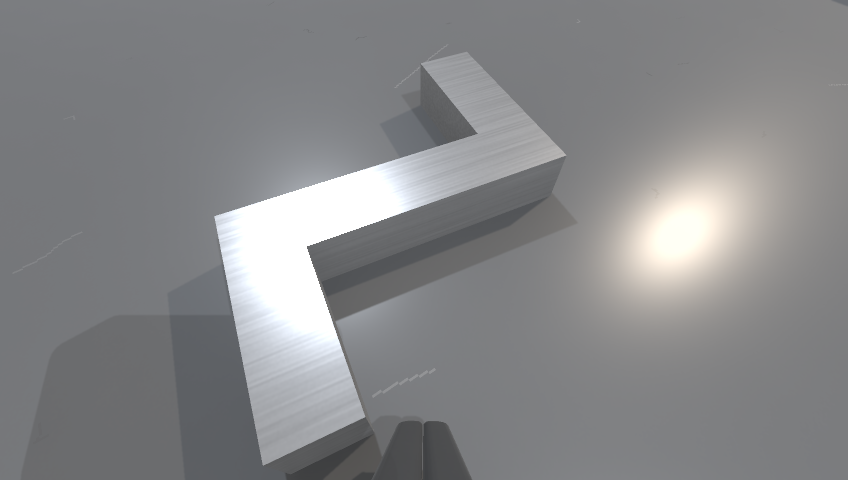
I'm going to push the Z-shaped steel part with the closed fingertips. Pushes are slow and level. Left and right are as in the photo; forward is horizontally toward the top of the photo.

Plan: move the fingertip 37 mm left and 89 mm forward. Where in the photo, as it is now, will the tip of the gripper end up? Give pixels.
(316, 151)

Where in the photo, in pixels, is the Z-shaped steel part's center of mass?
(402, 204)

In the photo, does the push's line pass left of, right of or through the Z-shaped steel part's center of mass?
Left of it

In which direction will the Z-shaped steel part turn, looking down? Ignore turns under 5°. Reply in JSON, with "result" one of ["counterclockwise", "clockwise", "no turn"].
{"result": "clockwise"}

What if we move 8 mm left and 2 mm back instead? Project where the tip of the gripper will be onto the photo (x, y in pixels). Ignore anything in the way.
(386, 444)
